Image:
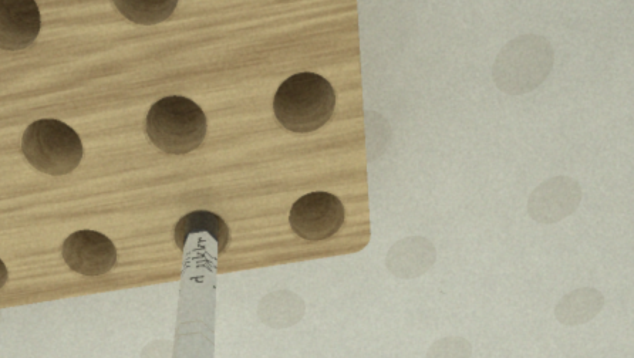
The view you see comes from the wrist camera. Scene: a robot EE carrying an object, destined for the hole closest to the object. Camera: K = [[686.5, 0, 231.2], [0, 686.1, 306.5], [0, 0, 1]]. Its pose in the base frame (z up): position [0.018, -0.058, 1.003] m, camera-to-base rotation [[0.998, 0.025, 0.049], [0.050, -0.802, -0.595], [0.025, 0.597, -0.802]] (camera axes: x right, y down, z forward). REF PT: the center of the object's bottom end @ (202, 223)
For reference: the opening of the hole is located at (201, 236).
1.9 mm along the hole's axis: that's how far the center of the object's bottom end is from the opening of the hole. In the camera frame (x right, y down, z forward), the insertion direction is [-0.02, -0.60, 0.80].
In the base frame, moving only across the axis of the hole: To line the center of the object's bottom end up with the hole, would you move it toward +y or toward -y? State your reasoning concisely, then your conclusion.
Move to the right ≈ -0.1 mm, along [1.00, 0.01, 0.00]
Move further from the camera ≈ 5.0 mm, along [0.01, -1.00, 0.00]
y: -0.1 × 0.01 + 5.0 × -1.0 = -5.0 mm
Final answer: -y
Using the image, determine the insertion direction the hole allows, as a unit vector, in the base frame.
[0.00, 0.00, -1.00]
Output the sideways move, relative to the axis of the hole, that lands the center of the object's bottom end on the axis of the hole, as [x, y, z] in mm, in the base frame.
[-0.1, -5.0, 0.0]
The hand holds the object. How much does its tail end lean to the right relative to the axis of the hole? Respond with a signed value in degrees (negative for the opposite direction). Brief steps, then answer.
Leading end at (202, 223)
30 mm back along its center line: (197, 290)
If it were straight, that would be at (200, 290)
The difference has a component of 3.4 px to the left
At about 4.45 px/mm, that's 3.4 / 4.45 = 0.8 mm
Its tail end leans asin(0.8 / 30) = 2° that way, so its leading end points to the right
Final answer: -2
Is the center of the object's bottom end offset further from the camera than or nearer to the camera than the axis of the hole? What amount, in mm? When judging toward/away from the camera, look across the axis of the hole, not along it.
nearer, 5.0 mm
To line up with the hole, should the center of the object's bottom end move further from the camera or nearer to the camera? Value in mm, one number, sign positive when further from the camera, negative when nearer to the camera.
5.0
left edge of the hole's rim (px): (173, 235)
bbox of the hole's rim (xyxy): [173, 211, 229, 259]
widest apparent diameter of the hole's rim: 56 px
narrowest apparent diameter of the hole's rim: 48 px
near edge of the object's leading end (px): (202, 212)
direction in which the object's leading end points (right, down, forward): [0.00, -0.60, 0.80]
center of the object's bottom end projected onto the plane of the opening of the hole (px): (202, 220)
